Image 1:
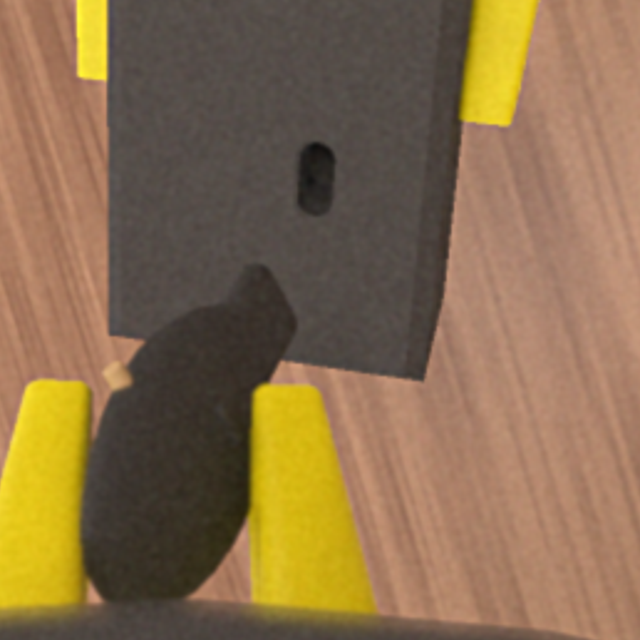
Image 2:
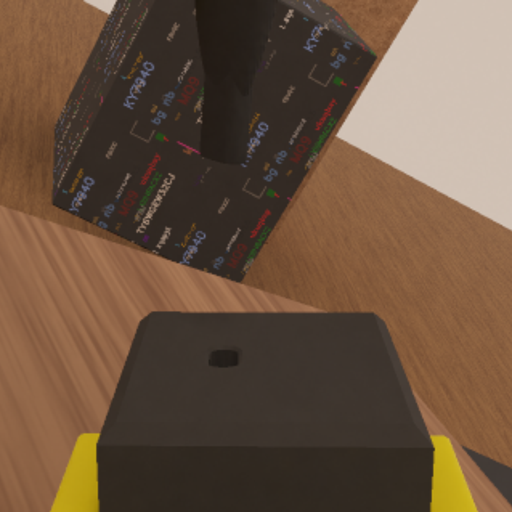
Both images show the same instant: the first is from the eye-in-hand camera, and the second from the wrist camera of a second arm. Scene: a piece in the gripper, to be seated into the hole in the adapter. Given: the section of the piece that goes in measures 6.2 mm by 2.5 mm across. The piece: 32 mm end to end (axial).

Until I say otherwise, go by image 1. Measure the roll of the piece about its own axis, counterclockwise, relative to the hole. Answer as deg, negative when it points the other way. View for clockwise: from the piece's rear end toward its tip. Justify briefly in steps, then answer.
Across its tip, its midline runs from [249, 262] to [288, 335]
Matched to the hole, that would run from [271, 261] to [267, 336]
So it's rolled about 31° counterclockwise
Answer: 31
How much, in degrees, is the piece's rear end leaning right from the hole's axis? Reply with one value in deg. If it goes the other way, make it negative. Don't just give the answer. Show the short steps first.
Tip at [269, 299]
30 mm back along its center line: [122, 559]
If it were straight, that would be at [162, 566]
The difference has a component of 40.0 px left
At about 18.04 px/mm, that's 40.0 / 18.04 = 2.2 mm
Its rear end leans asin(2.2 / 30) = 4° that way, so its tip points right
Answer: -4
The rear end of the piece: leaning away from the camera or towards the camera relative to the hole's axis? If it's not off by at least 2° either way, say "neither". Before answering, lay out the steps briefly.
Tip at [269, 299]
30 mm back along its center line: [122, 559]
If it were straight, that would be at [162, 566]
The difference has a component of 9.7 px away from the camera
At about 13.7 px/mm, that's 9.7 / 13.7 = 0.7 mm
Its rear end leans asin(0.7 / 30) = 1° that way, so its tip points towards the camera
Answer: neither
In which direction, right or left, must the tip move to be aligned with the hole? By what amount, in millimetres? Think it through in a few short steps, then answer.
Tip at [269, 299], hole at [315, 181]
Gap along the axis ≈ 18.6 mm
Pushed straight in, it lands at [316, 181]
Its miss has a component of 0.4 px right
Scale that way ≈ 12.89 px/mm
Offset = 0.4 / 12.89 = 0.0 mm
Answer: 0.0 mm
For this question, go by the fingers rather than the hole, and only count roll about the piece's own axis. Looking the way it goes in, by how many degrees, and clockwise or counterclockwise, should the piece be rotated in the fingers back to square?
It should be rotated 31° clockwise back to square.
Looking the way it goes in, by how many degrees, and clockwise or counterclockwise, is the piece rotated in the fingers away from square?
It's rotated 31° counterclockwise away from square.
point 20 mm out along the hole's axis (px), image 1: [264, 309]
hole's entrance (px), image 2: [223, 356]
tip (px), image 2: [222, 159]
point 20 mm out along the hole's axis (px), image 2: [222, 143]
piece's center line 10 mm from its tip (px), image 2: [231, 44]
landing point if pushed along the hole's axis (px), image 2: [223, 356]
